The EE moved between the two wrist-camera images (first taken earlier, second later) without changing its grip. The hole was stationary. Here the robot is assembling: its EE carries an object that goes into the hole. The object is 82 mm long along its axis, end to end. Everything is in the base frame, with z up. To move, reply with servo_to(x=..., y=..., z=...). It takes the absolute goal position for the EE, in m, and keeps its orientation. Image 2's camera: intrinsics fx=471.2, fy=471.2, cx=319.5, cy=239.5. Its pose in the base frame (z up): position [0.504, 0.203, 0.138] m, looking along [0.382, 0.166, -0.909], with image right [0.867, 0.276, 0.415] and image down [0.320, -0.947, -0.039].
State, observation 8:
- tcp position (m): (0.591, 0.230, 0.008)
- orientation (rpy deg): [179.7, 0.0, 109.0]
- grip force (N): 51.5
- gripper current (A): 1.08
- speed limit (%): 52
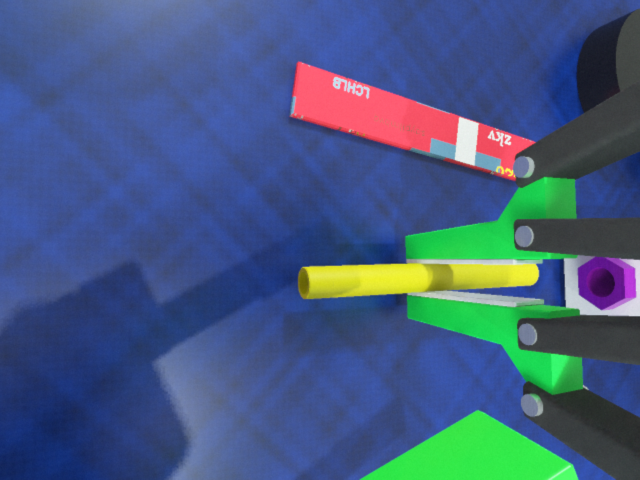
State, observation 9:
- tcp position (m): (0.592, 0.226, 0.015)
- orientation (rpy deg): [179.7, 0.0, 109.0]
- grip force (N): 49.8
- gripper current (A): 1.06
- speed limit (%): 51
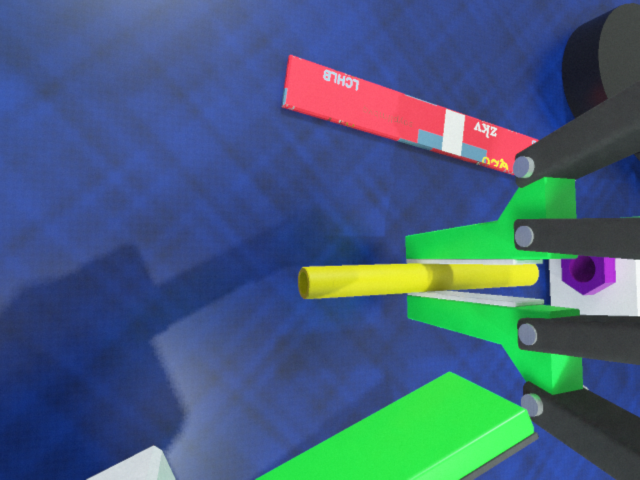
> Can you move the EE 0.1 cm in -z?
servo_to(x=0.592, y=0.226, z=0.014)

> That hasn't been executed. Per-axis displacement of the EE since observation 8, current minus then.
(0.001, -0.004, 0.007)

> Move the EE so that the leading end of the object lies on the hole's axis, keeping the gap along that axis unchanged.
servo_to(x=0.592, y=0.227, z=0.015)
